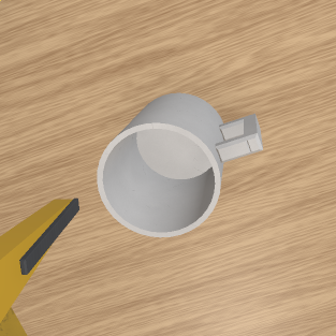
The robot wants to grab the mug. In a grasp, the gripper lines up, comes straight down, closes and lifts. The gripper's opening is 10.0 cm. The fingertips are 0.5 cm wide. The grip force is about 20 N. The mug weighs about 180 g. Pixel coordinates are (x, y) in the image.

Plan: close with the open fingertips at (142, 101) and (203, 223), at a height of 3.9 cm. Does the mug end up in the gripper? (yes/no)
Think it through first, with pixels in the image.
Way in: clear.
The fingers overlap it by 4.0 cm from their tips.
Width at the pads: 7.3 cm
Once gripped, the pads press on it head-on.
Weight: about 180 g
Center of mass: (180, 151), 0.7 cm horizontally from the middle of where it's gripped
The pads can hold that.
Answer: yes
